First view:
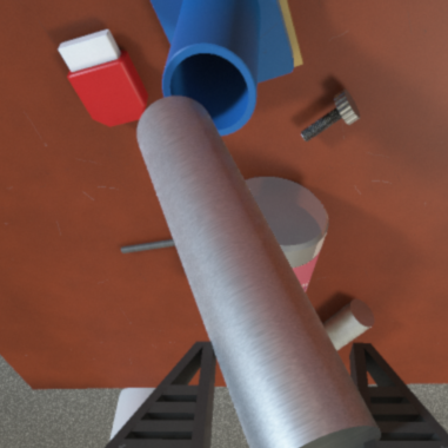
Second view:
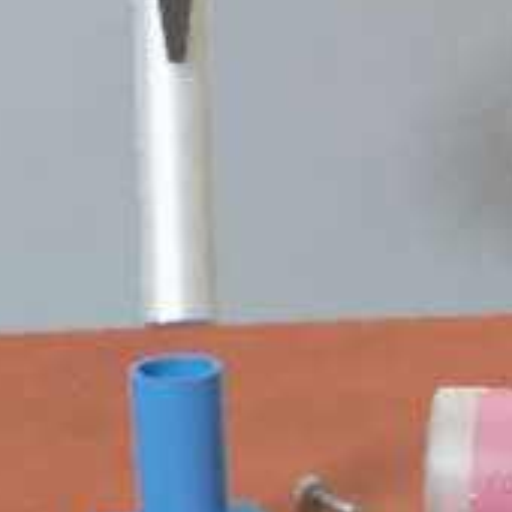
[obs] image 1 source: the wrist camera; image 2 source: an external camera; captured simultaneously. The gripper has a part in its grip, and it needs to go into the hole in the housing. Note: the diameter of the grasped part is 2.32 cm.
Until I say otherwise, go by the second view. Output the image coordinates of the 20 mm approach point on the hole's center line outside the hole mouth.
(171, 305)
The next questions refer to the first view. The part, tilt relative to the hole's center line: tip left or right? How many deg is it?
20° left
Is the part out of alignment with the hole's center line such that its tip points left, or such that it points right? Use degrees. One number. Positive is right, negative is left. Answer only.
-20
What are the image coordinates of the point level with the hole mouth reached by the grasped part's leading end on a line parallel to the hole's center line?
(182, 104)
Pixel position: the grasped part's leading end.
(176, 134)
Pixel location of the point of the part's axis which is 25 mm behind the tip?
(198, 183)
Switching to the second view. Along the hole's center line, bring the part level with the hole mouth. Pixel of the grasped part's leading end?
(183, 375)
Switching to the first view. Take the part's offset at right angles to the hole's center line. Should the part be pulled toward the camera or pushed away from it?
pulled
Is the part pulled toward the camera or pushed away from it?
pushed
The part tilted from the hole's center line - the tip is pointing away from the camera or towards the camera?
Away
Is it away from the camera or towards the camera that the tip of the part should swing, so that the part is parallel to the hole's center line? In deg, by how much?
7° towards
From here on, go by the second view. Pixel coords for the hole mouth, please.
(175, 367)
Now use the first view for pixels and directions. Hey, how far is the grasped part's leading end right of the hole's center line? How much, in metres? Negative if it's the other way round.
-0.008
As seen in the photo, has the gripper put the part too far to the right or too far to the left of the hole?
It has put it too far to the left.
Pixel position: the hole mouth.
(209, 94)
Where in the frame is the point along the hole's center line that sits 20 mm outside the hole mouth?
(204, 130)
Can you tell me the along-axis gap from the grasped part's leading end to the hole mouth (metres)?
0.016
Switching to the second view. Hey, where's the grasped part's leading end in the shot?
(180, 323)
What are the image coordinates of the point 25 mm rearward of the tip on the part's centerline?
(178, 242)
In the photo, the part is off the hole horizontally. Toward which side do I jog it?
The left side
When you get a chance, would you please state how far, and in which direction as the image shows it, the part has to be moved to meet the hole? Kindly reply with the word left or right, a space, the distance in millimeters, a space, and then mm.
left 3 mm
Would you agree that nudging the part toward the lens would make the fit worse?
Yes
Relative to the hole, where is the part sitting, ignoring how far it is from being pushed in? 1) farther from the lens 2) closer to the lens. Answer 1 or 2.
2
